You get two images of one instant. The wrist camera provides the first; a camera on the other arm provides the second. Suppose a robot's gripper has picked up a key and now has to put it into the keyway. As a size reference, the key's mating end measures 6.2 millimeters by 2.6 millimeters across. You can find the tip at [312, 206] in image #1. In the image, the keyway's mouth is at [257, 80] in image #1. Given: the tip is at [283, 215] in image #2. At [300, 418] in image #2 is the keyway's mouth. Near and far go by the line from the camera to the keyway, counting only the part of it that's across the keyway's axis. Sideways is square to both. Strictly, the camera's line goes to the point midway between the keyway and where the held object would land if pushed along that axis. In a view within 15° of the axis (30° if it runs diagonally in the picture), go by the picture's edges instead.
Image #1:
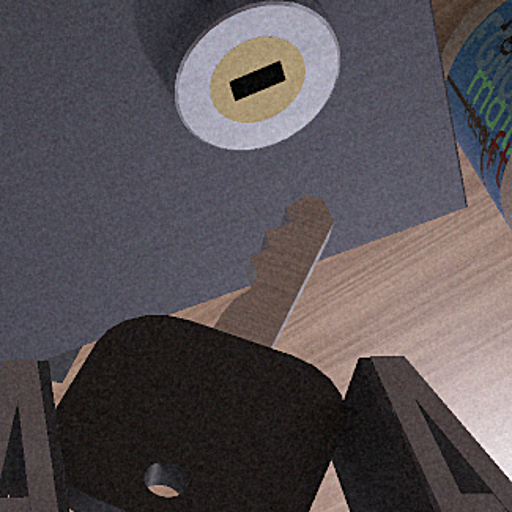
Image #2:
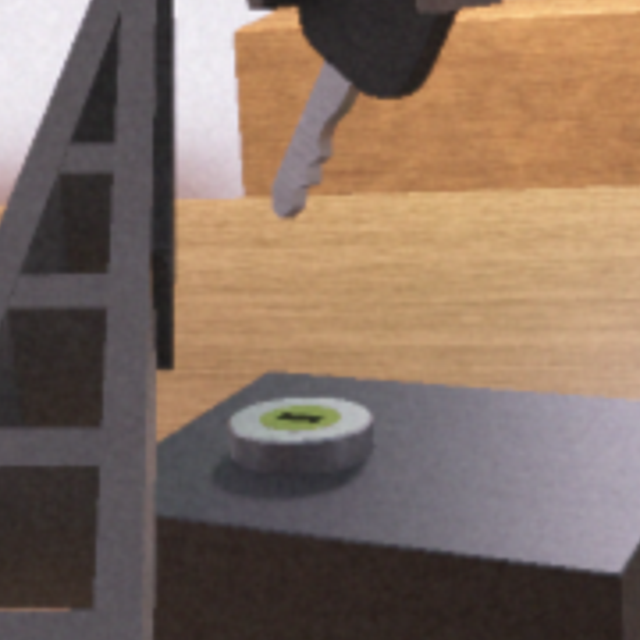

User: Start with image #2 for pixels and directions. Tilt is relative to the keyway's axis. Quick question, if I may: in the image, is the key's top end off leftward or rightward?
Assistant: It is off 23° rightward.

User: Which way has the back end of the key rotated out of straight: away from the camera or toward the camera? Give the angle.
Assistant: Toward the camera, 20°

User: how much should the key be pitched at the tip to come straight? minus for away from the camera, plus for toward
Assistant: +20°

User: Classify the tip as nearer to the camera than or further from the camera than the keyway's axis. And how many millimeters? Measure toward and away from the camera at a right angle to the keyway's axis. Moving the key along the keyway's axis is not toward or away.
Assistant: nearer, 1 mm

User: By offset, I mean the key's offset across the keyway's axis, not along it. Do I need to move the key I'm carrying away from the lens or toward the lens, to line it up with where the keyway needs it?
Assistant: I need to move it away from the lens.

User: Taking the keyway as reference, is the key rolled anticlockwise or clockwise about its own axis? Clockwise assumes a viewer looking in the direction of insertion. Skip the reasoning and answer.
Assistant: clockwise

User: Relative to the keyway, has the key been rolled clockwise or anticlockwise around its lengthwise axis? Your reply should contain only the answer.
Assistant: clockwise

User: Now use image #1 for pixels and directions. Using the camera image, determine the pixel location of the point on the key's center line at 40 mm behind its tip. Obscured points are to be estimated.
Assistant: [181, 456]

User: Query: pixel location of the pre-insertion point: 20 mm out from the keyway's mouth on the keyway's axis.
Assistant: [292, 164]

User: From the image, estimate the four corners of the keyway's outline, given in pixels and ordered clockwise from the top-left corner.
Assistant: [228, 81], [280, 59], [286, 80], [234, 101]

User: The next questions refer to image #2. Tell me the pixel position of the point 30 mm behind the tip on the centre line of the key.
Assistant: [360, 35]

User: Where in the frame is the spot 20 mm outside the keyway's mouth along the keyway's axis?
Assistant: [291, 284]

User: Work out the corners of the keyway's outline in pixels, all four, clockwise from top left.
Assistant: [274, 419], [283, 413], [325, 416], [316, 423]

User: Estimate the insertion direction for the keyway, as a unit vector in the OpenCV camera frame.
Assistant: [0.07, 0.99, 0.12]

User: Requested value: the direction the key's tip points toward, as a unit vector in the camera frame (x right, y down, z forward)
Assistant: [-0.32, 0.84, 0.43]

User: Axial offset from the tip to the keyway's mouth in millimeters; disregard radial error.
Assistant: 31 mm

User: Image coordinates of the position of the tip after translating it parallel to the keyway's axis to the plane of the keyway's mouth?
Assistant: [296, 420]

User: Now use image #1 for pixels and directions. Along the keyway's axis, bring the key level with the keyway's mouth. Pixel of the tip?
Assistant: [254, 71]

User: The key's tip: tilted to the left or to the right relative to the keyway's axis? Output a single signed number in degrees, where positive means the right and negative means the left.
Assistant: 29
